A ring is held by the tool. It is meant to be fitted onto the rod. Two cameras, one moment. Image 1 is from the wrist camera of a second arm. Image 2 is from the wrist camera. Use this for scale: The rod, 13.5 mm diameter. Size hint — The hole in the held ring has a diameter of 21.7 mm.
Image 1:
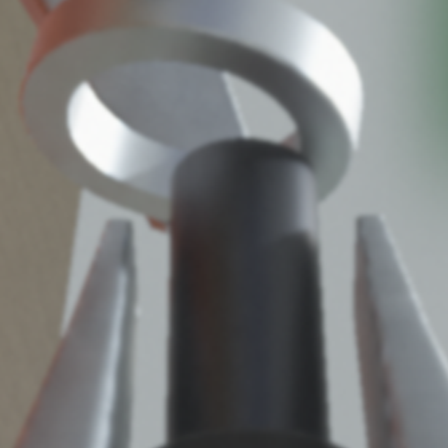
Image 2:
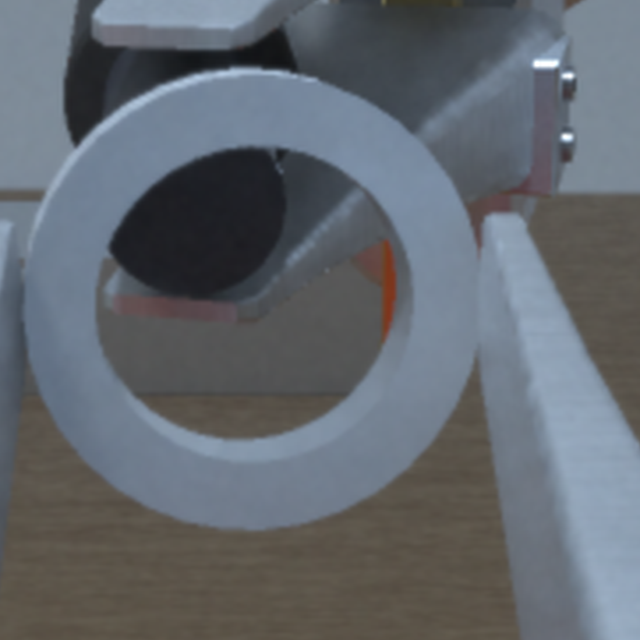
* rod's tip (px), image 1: [243, 184]
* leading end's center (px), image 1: [184, 136]
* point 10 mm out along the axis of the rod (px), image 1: [241, 103]
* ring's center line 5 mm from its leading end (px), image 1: [193, 93]
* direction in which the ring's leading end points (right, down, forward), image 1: [-0.18, 0.82, -0.54]
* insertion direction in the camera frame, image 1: [-0.01, 0.79, -0.62]
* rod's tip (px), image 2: [191, 206]
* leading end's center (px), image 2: [244, 290]
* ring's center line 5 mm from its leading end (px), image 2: [253, 303]
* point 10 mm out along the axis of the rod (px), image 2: [195, 252]
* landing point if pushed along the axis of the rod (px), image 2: [242, 276]
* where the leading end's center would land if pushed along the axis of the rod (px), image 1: [183, 161]

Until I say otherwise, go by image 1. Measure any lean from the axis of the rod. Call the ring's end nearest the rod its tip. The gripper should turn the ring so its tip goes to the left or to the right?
So the tip goes to the right.

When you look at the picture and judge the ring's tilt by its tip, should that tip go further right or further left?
The tip should go further right.

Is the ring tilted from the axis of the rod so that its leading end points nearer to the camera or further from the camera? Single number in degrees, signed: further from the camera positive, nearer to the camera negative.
+5

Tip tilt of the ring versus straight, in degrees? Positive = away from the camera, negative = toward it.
+5°

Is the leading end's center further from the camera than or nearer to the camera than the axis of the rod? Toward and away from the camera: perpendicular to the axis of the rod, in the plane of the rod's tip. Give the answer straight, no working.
nearer

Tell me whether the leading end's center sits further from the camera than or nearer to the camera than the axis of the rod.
nearer

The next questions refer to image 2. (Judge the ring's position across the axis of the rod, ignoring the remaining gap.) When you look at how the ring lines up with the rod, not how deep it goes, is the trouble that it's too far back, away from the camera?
Yes

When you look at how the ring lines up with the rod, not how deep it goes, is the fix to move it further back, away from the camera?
No
